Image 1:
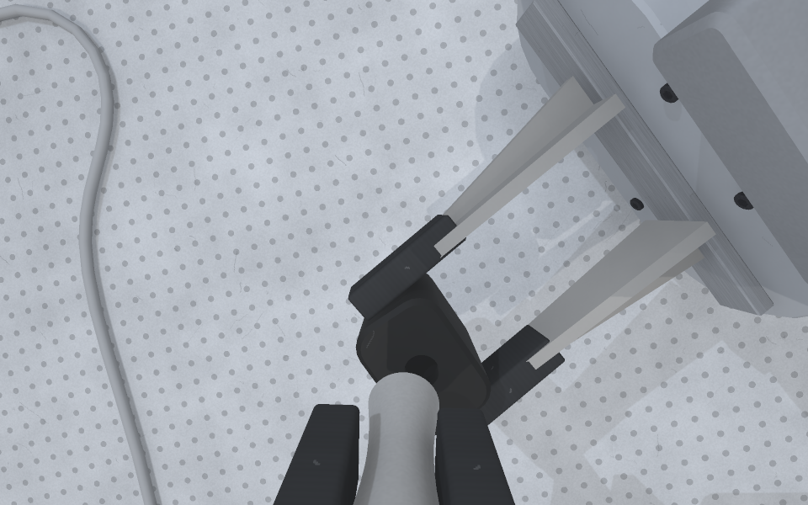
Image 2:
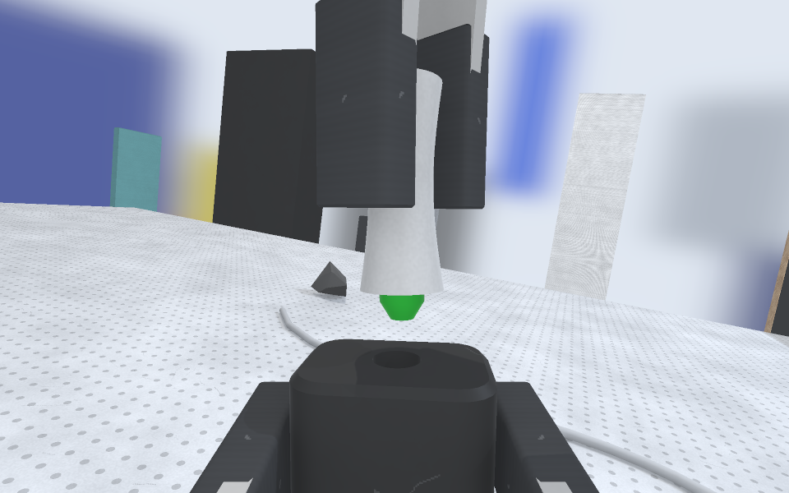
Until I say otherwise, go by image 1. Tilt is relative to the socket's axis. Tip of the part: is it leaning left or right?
Right.
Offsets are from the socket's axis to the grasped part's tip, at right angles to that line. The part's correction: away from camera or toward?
Toward the camera.
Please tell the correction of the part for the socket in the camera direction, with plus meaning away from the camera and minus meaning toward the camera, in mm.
-2 mm
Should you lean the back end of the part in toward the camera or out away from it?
toward
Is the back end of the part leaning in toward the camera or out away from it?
away
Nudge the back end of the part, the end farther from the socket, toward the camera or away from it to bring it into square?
Toward the camera
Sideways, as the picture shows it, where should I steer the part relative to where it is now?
Further right
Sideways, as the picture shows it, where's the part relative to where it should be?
Too far left
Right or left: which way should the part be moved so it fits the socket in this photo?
right
